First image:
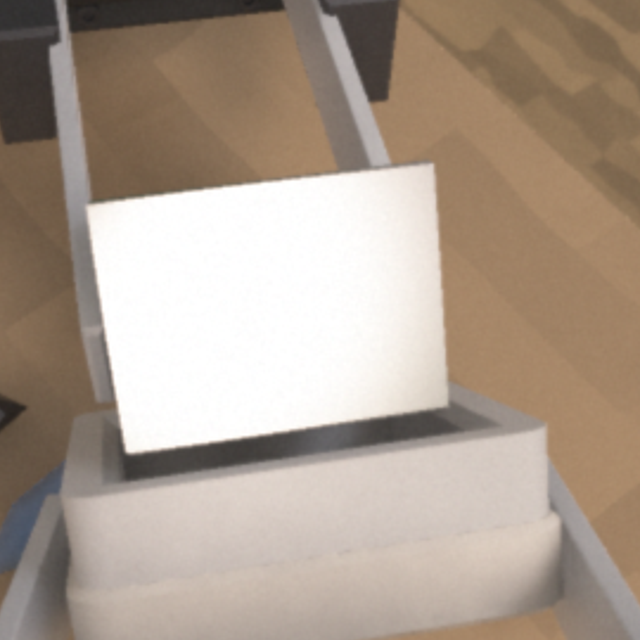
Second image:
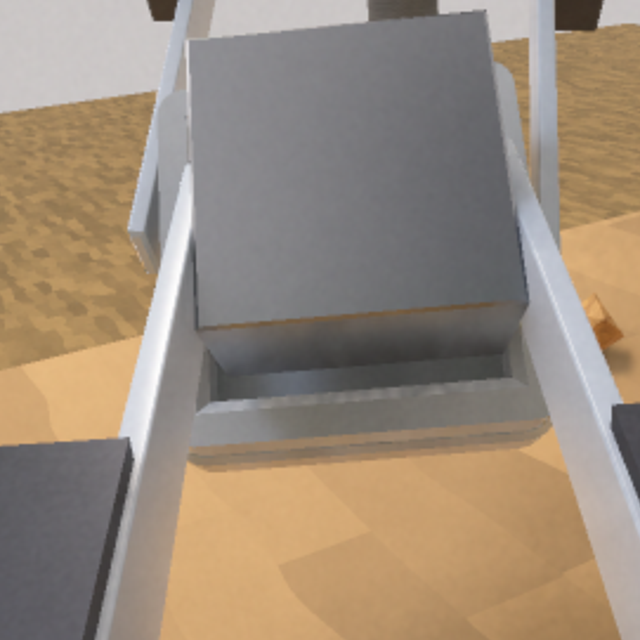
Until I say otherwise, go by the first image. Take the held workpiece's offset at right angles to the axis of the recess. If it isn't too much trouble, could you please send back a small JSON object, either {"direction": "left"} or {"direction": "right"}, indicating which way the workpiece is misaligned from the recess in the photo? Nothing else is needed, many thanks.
{"direction": "left"}
